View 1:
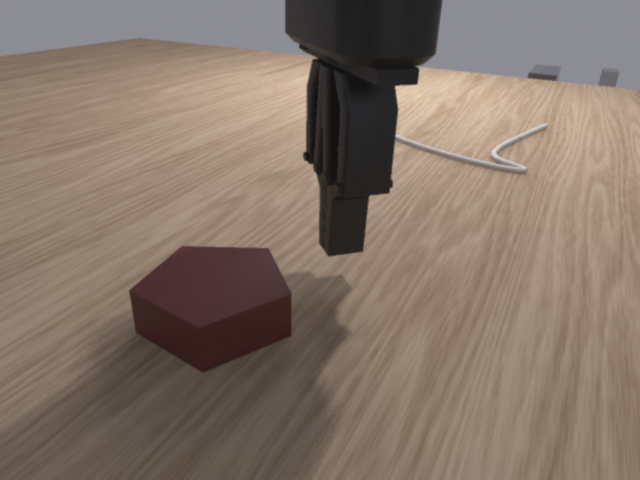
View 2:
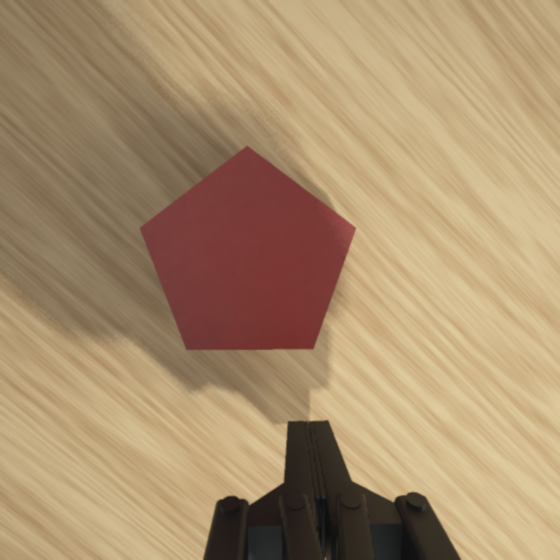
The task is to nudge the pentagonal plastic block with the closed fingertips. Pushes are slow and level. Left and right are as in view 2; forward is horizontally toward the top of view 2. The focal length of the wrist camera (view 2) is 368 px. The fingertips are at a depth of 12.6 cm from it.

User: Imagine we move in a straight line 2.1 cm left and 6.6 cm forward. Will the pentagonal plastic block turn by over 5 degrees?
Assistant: No
